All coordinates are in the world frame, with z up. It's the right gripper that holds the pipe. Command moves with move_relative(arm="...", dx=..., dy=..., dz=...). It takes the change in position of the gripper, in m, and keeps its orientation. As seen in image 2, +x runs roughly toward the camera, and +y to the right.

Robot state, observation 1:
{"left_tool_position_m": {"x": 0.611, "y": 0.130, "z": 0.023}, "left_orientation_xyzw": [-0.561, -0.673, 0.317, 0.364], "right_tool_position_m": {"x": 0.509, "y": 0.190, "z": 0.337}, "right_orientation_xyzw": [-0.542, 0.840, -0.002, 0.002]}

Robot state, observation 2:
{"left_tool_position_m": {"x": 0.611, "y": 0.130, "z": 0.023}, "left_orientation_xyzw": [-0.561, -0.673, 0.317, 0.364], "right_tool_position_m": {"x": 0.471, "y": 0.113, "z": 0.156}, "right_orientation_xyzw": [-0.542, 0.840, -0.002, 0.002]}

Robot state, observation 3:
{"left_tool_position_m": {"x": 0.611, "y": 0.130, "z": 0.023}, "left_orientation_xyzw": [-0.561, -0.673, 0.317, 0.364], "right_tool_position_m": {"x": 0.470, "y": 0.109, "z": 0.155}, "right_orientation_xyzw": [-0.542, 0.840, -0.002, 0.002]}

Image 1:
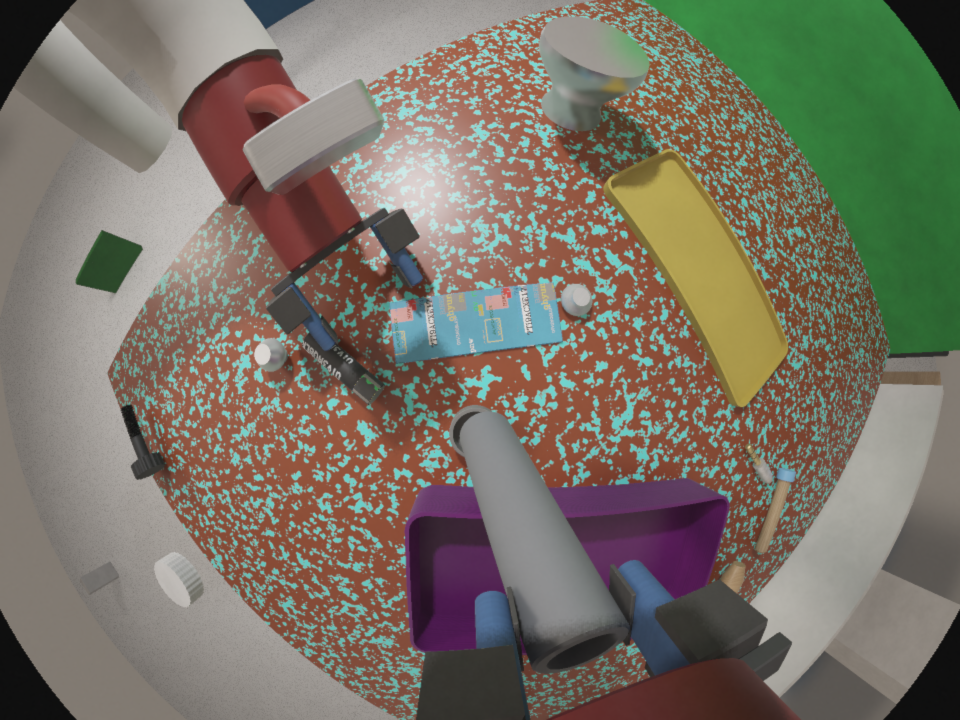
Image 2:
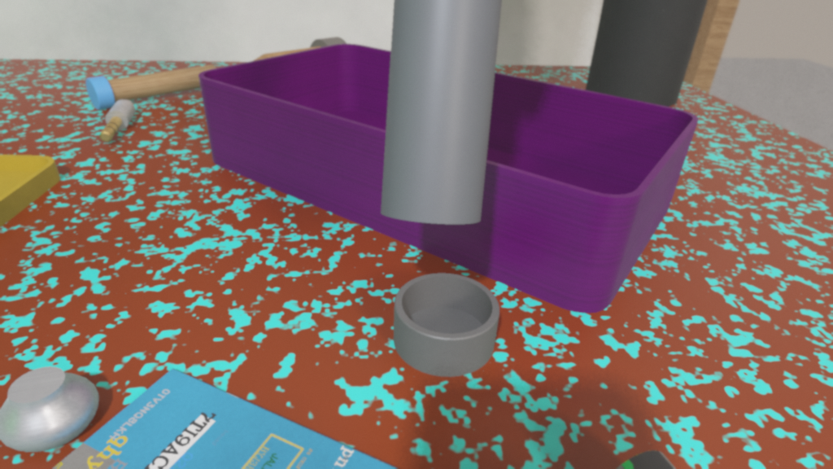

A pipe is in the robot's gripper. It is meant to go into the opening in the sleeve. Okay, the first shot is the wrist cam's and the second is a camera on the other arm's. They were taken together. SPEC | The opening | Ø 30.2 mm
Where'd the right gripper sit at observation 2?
{"x": 0.471, "y": 0.113, "z": 0.156}
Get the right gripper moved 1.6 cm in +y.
move_relative(arm="right", dx=0.000, dy=0.016, dz=0.000)
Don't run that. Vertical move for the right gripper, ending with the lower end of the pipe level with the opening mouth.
move_relative(arm="right", dx=0.000, dy=0.000, dz=-0.034)
